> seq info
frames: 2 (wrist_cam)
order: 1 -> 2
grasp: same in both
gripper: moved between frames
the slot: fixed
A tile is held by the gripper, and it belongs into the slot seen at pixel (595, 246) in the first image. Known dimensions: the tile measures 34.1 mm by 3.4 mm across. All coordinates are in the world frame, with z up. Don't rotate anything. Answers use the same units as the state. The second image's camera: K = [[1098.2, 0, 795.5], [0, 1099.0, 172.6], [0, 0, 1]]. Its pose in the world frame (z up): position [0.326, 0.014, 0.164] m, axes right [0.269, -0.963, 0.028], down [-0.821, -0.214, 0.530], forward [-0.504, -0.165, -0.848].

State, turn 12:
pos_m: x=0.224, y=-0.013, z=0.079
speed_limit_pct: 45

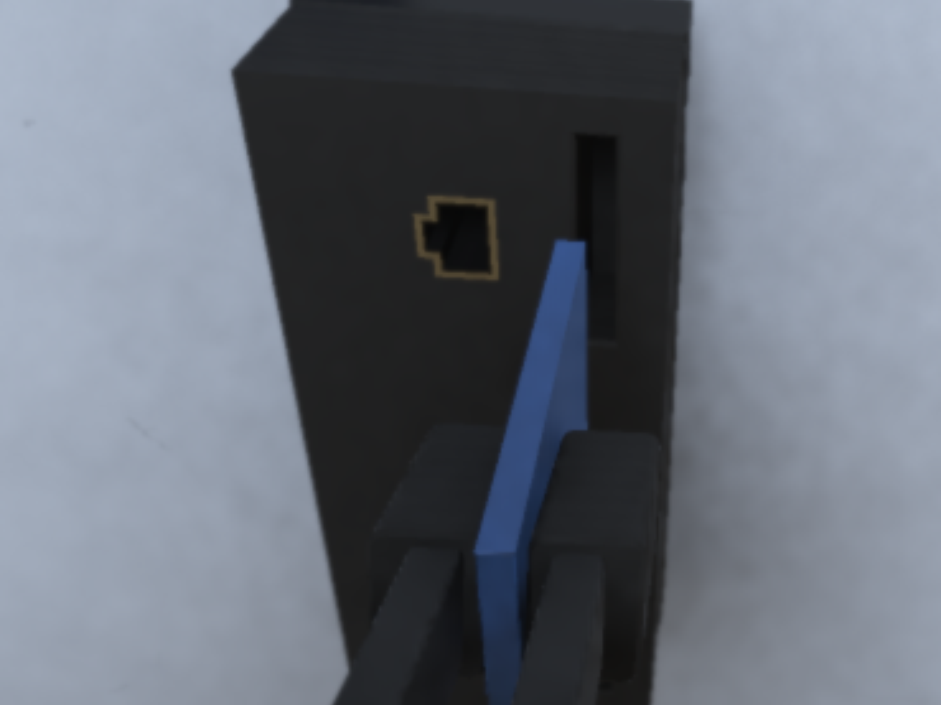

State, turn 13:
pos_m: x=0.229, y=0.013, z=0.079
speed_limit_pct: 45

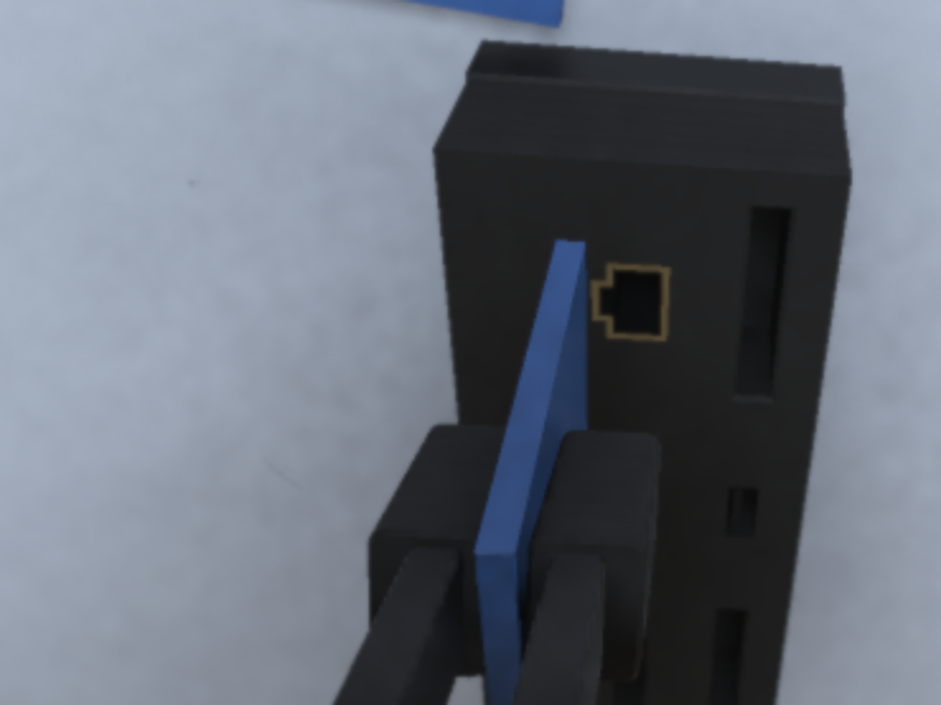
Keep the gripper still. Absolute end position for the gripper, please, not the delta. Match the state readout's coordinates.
x=0.229, y=0.013, z=0.079
